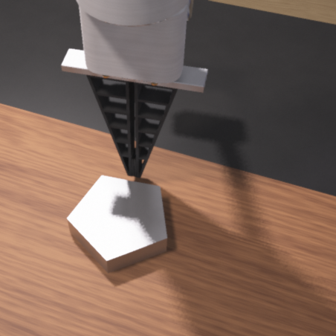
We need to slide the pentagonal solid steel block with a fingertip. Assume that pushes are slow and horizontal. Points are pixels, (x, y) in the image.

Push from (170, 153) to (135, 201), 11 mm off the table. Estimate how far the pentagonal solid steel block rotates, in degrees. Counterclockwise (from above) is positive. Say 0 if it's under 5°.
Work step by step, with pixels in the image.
In the image, it goes mostly down.
The center of mass is at (120, 221).
The push's line passes through the center of mass.
Pushing down, through the center of mass, slides it with almost no turn.
Answer: 0
